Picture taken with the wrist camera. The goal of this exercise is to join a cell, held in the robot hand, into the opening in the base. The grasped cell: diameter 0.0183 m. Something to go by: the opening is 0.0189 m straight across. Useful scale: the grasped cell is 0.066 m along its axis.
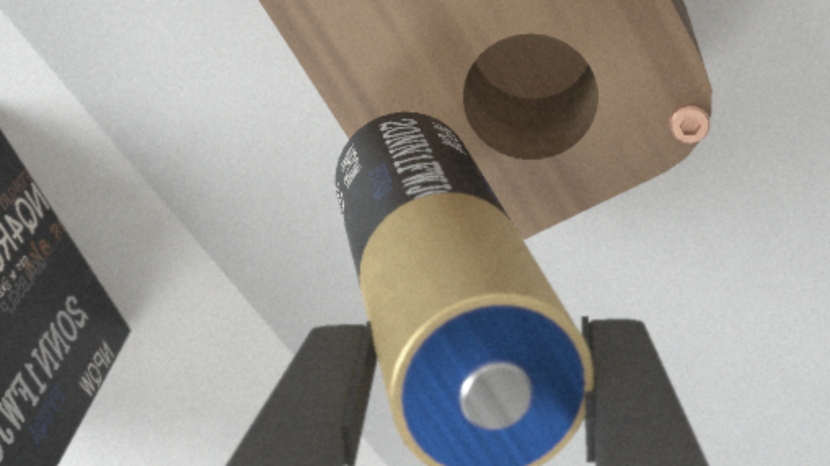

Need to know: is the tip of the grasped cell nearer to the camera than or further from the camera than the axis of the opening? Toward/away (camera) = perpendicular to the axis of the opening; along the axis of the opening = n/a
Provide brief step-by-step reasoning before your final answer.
Tip at (404, 177), opening at (530, 98)
Gap along the axis ≈ 10.9 mm
Pushed straight in, it lands at (411, 145)
Its miss has a component of 62.8 px further from the camera
Scale that way ≈ 6.59 px/mm
Offset = 62.8 / 6.59 = 9.5 mm
Answer: Further
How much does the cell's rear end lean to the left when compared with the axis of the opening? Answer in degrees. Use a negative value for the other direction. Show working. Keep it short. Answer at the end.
Tip at (404, 177)
50 mm back along its center line: (466, 324)
If it were straight, that would be at (354, 387)
The difference has a component of 102.4 px to the right
At about 10.14 px/mm, that's 102.4 / 10.14 = 10.1 mm
Its rear end leans asin(10.1 / 50) = 12° that way, so its tip points to the left
Answer: -12
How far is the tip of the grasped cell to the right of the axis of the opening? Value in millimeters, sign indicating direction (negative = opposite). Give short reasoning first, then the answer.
Tip at (404, 177), opening at (530, 98)
Gap along the axis ≈ 10.9 mm
Pushed straight in, it lands at (411, 145)
Its miss has a component of 111.7 px to the left
Scale that way ≈ 7.16 px/mm
Offset = 111.7 / 7.16 = 15.6 mm
Answer: -15.6
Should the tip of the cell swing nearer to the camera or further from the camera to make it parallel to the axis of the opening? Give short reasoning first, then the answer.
Tip at (404, 177)
50 mm back along its center line: (466, 324)
If it were straight, that would be at (354, 387)
The difference has a component of 67.1 px nearer to the camera
At about 8.6 px/mm, that's 67.1 / 8.6 = 7.8 mm
Its rear end leans asin(7.8 / 50) = 9° that way, so its tip points further from the camera
Answer: Nearer
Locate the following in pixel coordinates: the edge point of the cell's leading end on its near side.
(410, 111)
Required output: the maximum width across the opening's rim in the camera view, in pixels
135 px
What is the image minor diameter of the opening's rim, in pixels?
125 px
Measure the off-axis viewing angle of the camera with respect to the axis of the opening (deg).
21 degrees
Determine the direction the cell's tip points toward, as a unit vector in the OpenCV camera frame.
[-0.23, -0.28, 0.93]
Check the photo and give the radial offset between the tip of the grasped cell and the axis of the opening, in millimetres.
18.3 mm
